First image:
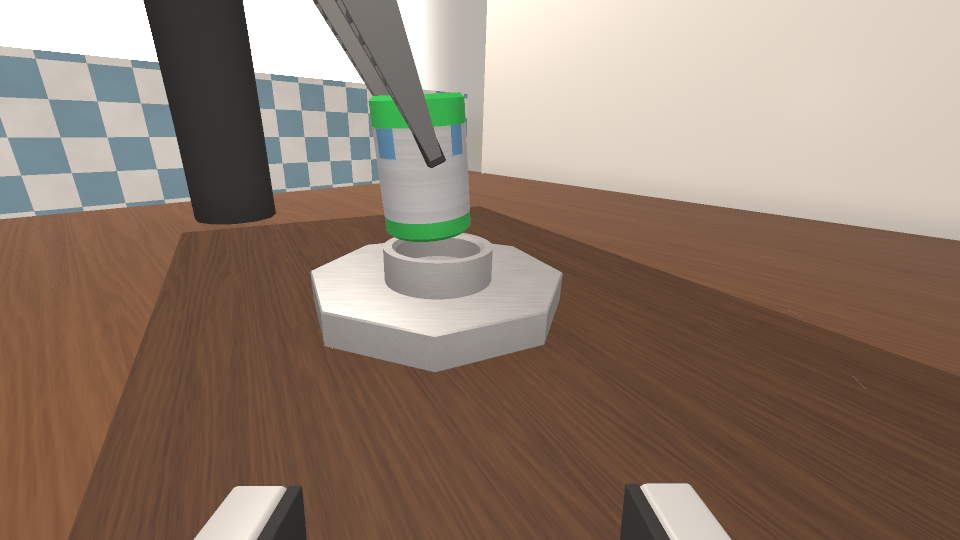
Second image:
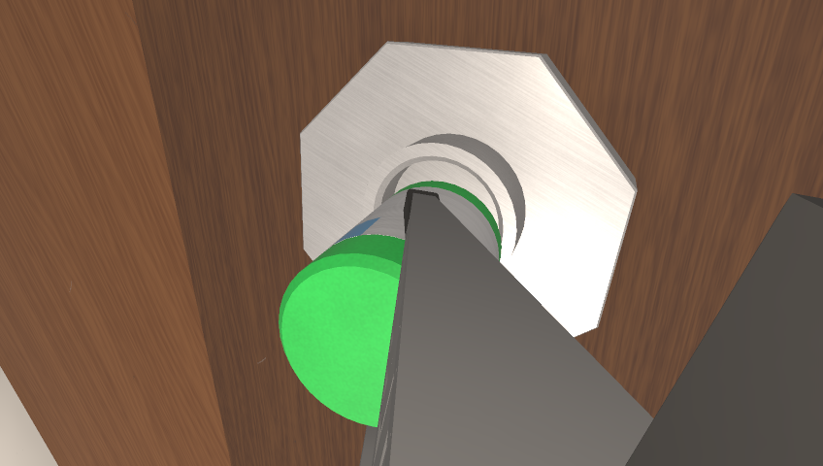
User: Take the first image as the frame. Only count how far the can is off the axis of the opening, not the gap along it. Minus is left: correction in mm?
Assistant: 4.9 mm

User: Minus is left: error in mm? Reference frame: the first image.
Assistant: -4.9 mm

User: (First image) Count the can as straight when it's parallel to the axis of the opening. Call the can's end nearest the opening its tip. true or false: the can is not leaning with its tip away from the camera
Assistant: false

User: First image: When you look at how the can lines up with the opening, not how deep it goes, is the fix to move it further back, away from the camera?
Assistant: No

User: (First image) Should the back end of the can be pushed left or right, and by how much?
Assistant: Right, 4°

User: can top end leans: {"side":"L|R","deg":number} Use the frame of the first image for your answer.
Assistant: {"side":"L","deg":4}
